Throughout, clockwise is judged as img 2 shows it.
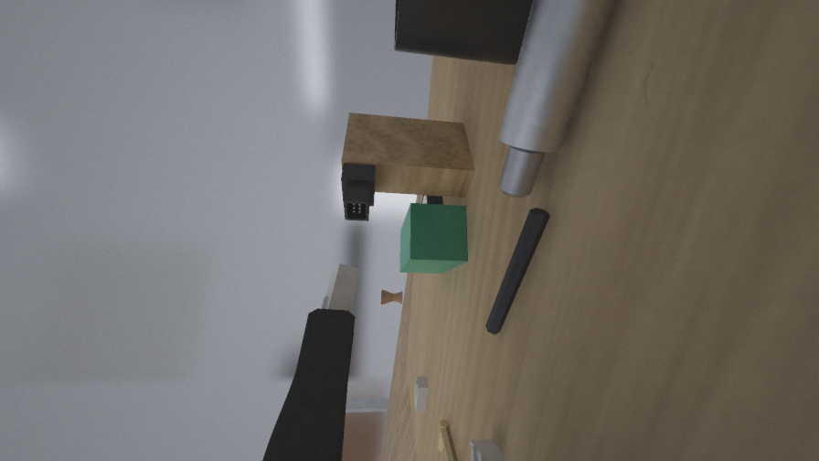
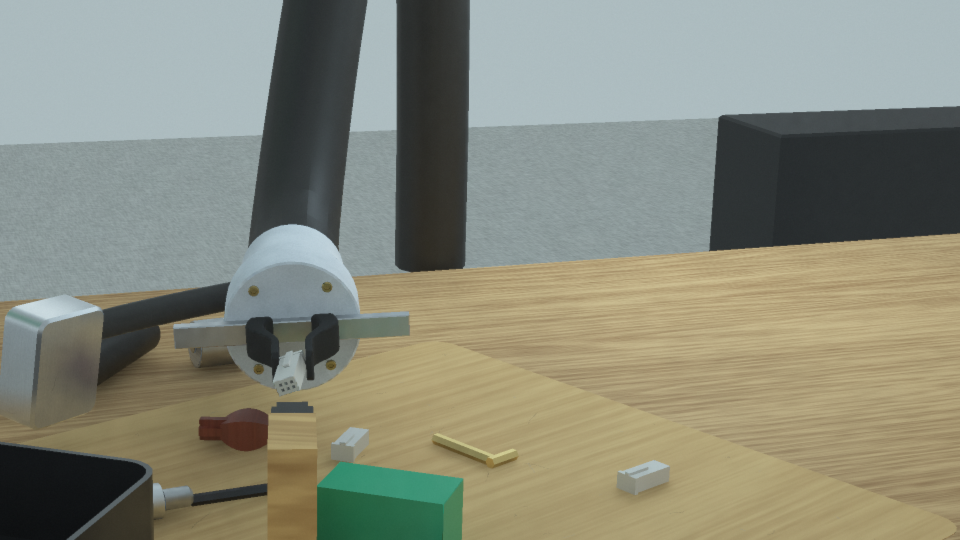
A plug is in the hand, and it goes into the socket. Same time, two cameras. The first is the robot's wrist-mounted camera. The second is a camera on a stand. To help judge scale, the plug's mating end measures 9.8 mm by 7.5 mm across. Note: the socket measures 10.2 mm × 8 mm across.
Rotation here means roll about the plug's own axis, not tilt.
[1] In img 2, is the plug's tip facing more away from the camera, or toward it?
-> Toward
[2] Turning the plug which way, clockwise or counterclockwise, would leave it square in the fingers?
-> Clockwise
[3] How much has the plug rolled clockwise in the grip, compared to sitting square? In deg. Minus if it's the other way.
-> -19.3
